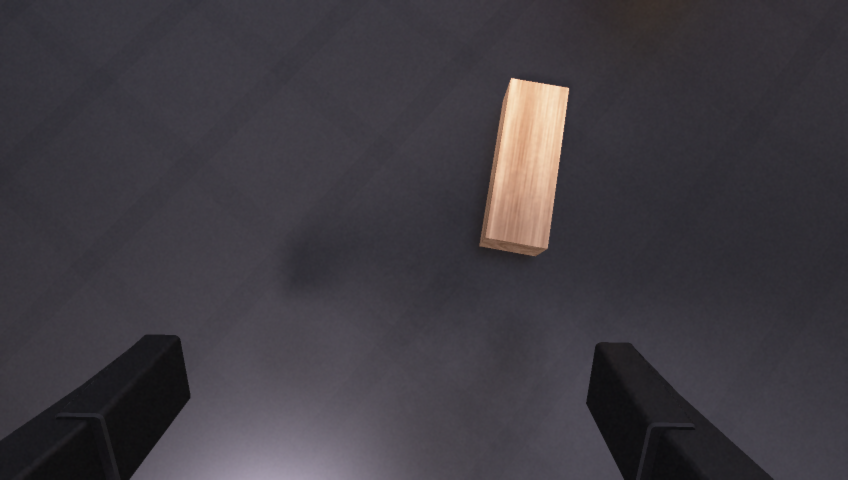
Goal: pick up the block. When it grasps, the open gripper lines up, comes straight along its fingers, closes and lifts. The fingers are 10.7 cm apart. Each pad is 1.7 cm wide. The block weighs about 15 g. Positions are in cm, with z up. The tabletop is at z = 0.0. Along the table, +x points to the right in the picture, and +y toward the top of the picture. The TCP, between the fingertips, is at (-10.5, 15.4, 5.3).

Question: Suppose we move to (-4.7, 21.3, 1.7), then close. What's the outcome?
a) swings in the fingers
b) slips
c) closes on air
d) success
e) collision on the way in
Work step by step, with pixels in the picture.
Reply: Open fingertips: (409, 194) and (699, 199)
Their height above the table: 1.7 cm
Way in: clear.
The fingers overlap it by 0.6 cm from their tips.
Width at the pads: 2.2 cm
Once gripped, the pads press on it about 5° from head-on.
Weight: about 15 g
Center of mass: (523, 168)
The pads can hold that.
Answer: d

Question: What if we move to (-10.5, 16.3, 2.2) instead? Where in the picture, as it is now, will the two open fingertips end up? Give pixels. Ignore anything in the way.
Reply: (237, 332) and (555, 338)

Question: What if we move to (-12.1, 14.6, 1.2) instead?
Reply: (198, 382) and (503, 388)
